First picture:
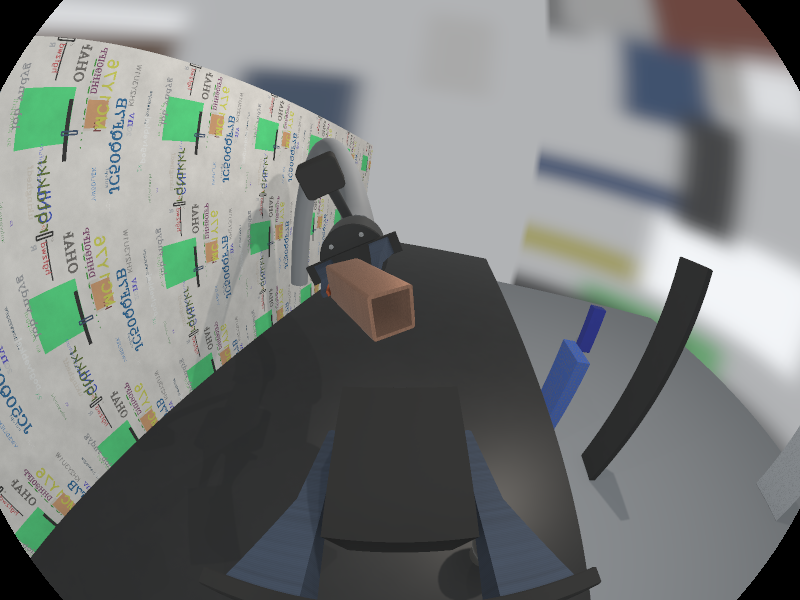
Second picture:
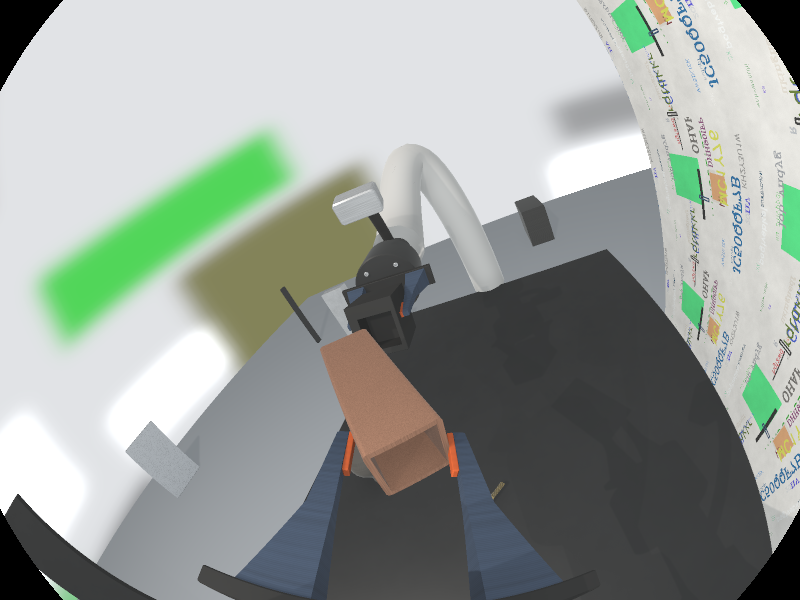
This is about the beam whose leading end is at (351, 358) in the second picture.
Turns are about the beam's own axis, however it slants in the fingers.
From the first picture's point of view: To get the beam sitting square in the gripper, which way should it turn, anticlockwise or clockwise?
Anticlockwise

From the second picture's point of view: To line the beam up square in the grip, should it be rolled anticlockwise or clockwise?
Clockwise

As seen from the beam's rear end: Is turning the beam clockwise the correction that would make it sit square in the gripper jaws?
Yes
